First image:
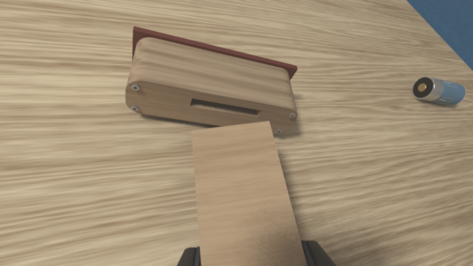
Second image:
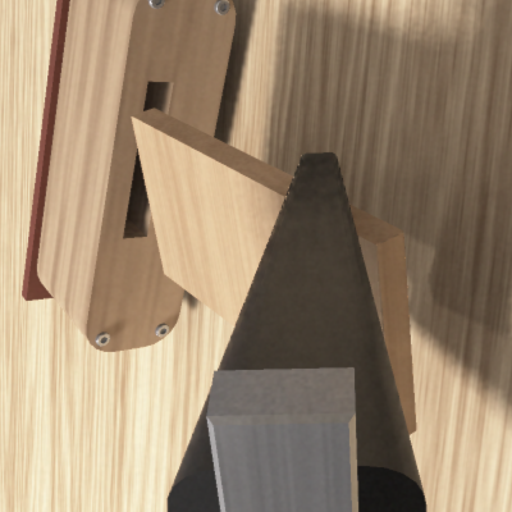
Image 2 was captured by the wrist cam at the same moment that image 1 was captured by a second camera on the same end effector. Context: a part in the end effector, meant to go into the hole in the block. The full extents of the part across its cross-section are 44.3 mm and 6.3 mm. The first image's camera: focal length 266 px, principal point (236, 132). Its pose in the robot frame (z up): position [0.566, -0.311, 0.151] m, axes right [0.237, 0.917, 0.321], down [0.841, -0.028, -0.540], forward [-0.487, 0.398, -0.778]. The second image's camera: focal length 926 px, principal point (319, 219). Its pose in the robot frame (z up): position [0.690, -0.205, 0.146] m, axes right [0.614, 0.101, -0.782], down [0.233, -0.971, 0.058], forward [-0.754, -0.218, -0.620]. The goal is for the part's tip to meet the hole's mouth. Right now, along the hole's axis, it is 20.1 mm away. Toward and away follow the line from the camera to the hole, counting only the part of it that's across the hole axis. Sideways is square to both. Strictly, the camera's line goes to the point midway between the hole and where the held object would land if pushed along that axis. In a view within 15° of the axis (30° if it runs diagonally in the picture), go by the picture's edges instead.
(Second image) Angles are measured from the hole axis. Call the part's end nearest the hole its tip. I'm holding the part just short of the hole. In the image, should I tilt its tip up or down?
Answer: Up

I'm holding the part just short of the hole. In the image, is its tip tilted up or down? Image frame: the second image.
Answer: Down

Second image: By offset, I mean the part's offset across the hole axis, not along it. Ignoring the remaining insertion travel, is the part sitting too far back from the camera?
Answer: No.

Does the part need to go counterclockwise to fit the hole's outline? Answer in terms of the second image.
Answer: No

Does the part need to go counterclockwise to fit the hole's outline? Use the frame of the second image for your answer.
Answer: No

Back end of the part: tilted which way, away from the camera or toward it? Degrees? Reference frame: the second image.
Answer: Toward the camera, 4°

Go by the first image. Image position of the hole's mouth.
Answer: (226, 108)

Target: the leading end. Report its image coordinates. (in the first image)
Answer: (230, 128)

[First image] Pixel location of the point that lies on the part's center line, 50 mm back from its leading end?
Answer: (245, 216)

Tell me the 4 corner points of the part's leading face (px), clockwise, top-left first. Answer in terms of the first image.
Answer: (191, 130), (269, 120), (268, 126), (192, 136)

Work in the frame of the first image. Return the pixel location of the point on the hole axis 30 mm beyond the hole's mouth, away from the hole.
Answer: (228, 149)

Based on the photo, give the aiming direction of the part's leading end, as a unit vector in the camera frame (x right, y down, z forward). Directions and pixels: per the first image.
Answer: [-0.15, -0.84, 0.52]

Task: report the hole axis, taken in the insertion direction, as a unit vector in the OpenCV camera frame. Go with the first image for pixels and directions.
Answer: [-0.05, -0.83, 0.56]

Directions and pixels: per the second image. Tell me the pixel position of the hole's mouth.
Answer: (147, 162)

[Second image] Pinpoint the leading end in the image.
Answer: (159, 193)

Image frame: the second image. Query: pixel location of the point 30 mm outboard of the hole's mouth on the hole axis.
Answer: (202, 208)

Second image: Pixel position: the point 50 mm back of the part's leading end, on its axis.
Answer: (272, 264)

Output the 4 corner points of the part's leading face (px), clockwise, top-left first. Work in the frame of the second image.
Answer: (130, 115), (154, 107), (184, 264), (163, 273)

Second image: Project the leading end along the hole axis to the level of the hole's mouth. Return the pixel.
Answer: (124, 163)

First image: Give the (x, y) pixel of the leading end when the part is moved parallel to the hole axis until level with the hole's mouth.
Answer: (229, 101)

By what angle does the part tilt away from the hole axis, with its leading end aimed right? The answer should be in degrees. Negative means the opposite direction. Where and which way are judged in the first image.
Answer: -6

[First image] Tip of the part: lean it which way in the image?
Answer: Right
